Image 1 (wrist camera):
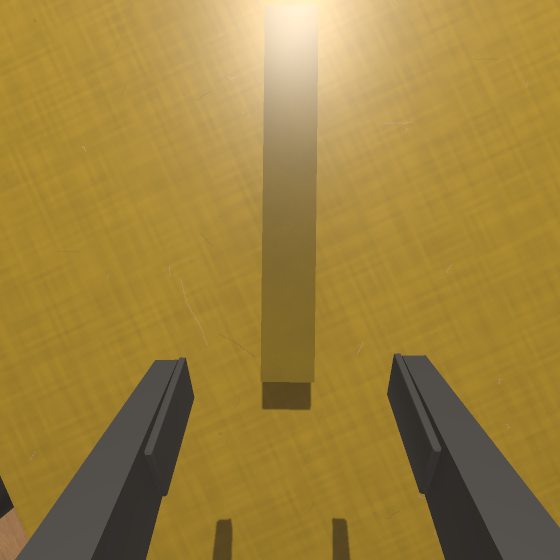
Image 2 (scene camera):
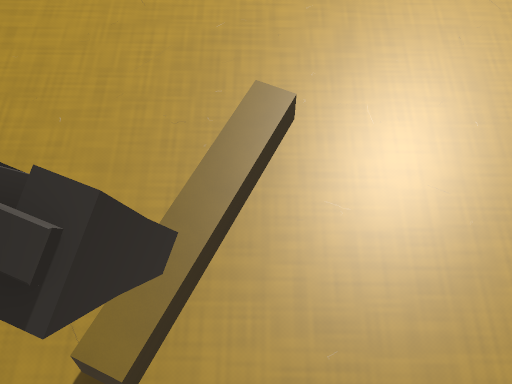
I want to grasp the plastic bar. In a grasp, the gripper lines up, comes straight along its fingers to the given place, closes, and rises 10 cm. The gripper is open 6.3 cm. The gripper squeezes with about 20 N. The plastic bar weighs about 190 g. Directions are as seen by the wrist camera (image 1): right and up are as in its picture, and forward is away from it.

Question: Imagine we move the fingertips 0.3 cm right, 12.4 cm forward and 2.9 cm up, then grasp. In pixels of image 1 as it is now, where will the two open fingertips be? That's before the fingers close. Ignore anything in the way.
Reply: [242, 283] and [336, 281]

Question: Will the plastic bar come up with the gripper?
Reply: Yes

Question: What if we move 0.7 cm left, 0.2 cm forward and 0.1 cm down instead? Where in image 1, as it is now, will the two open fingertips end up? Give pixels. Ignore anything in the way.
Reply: [170, 378] and [366, 374]

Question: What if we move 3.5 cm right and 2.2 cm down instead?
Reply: [301, 446] and [502, 444]

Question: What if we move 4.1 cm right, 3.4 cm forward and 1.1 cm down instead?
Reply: [309, 380] and [463, 377]

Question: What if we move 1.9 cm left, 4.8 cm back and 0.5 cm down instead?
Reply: [17, 479] and [367, 476]
